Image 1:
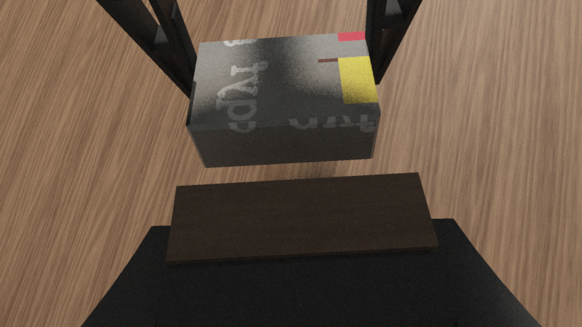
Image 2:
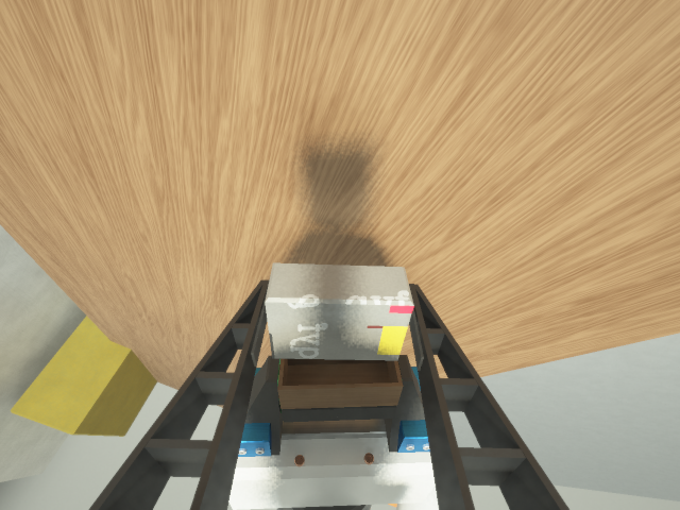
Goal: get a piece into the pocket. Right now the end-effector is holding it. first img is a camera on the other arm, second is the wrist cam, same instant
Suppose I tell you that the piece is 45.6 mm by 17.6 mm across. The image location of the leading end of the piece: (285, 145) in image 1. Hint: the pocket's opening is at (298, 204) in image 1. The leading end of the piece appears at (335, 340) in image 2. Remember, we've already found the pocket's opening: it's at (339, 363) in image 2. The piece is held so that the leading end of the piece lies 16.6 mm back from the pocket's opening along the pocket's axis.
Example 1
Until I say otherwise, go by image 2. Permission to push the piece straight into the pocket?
Not yet. Move the piece 2 mm right and 1 mm farther from the camera. Then push it straight in.
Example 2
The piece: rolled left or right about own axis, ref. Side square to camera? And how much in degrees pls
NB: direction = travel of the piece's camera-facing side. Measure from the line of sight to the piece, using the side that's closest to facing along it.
4.3° right
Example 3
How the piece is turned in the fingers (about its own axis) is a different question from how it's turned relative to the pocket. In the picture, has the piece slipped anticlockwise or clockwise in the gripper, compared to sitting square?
anticlockwise
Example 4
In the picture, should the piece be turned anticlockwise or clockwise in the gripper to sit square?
clockwise
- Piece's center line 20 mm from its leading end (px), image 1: (284, 88)
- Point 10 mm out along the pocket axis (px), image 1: (295, 168)
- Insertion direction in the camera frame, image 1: [0.05, 0.82, -0.57]
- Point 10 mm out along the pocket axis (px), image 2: (340, 349)
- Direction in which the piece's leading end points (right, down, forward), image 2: [-0.05, 0.77, 0.64]
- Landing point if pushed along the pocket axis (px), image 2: (334, 364)
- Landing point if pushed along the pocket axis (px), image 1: (288, 204)
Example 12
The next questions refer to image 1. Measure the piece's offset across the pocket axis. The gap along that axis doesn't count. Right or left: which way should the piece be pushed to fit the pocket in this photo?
It should be pushed to the right.
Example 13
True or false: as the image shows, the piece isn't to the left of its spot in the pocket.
False
